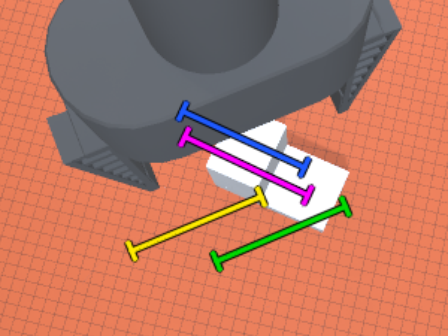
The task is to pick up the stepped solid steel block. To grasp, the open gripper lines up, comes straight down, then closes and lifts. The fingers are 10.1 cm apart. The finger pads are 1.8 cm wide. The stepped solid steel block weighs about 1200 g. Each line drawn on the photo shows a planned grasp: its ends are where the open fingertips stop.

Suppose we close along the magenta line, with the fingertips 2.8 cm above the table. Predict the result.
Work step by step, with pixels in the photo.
Open fingertips: (184, 136) and (307, 195)
Way in: clear.
The fingers overlap it by 3.5 cm from their tips.
Width at the pads: 3.8 cm
Once gripped, the pads press on it head-on.
Weight: about 1200 g
Center of mass: (260, 163), 1.1 cm horizontally from the middle of where it's gripped
The pads can hold that.
Answer: It's held firmly, and lifts cleanly.
